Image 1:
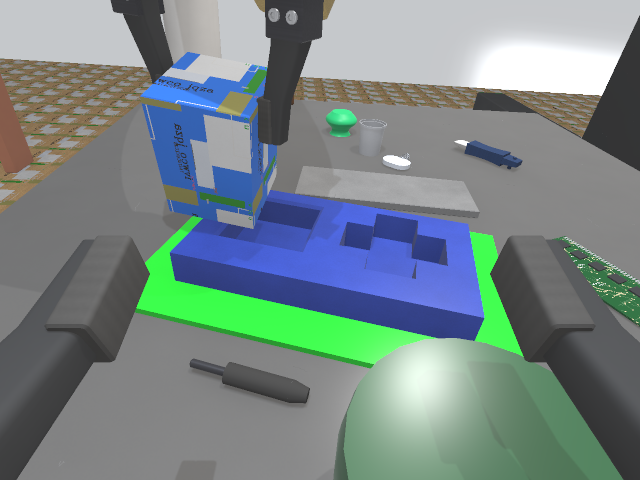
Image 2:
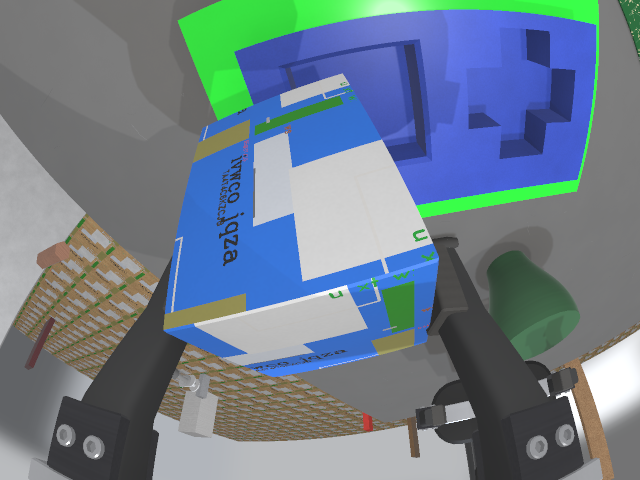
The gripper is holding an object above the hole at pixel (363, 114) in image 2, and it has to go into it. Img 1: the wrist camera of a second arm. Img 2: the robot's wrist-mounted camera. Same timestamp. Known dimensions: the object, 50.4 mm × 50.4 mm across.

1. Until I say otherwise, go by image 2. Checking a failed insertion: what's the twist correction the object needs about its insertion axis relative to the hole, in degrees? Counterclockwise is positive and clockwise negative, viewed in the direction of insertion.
-4°
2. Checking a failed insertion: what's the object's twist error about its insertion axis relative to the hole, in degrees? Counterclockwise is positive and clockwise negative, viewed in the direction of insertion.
4°
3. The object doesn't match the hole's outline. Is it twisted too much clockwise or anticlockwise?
anticlockwise
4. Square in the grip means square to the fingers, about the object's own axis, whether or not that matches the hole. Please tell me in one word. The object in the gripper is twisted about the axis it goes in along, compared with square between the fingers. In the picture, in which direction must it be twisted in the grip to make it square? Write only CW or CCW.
CW
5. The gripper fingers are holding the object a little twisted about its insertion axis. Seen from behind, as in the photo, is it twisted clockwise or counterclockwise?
Counterclockwise
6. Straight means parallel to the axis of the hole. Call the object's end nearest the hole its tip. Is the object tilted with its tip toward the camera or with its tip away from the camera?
It's tilted 12° with its tip toward the camera.
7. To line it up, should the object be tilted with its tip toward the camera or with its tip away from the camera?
Tilt it 12° with its tip away from the camera.
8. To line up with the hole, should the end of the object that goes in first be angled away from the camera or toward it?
away
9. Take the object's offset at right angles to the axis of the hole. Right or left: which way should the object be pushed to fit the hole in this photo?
It should be pushed to the right.
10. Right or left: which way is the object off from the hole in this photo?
It's off to the left.
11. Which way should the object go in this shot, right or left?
It should go right.
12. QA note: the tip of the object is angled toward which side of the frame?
Left
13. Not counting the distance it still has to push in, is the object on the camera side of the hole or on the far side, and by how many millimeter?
On the far side, 8.0 mm.
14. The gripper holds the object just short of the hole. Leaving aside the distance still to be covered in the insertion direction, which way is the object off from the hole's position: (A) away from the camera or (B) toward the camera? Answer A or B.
A
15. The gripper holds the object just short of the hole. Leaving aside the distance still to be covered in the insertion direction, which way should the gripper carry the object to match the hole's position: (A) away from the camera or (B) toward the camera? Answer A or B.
B
